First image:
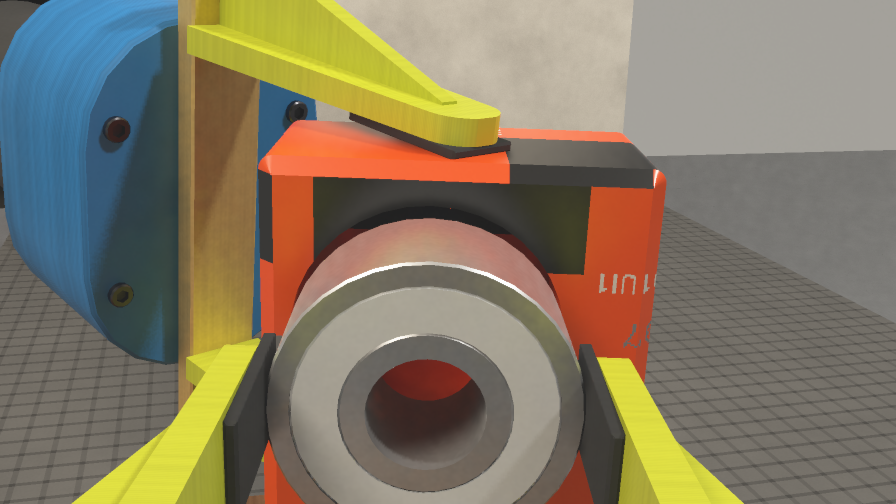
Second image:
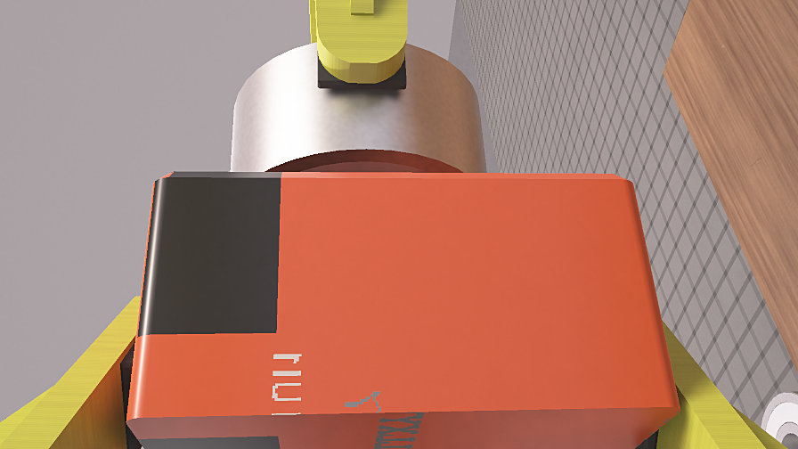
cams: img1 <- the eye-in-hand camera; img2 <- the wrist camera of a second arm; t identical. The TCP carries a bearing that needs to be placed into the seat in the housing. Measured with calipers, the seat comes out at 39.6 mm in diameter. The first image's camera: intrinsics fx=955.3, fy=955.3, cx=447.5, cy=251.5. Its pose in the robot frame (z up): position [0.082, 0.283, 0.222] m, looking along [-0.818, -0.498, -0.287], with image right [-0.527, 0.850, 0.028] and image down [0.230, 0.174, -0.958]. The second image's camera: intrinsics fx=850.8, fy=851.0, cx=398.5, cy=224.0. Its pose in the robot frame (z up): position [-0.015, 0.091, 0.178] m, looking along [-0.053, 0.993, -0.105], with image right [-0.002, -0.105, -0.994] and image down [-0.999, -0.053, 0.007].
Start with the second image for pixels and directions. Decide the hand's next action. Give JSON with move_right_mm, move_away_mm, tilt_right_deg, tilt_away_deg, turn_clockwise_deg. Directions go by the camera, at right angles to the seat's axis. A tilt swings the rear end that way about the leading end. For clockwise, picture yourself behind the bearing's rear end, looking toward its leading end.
{"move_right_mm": 0.1, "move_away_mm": -0.1, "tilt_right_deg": 0, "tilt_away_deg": 0, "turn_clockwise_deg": 0}
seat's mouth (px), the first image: (426, 338)
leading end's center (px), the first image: (427, 352)
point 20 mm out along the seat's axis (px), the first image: (424, 401)
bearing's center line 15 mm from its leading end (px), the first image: (426, 400)
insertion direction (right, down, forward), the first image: [-0.01, -0.30, 0.95]
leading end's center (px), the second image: (360, 223)
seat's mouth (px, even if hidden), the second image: (362, 254)
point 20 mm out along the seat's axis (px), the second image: (359, 140)
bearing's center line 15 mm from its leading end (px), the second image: (358, 140)
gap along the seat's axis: 5 mm
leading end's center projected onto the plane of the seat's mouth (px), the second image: (361, 254)
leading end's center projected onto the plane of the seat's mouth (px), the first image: (427, 338)
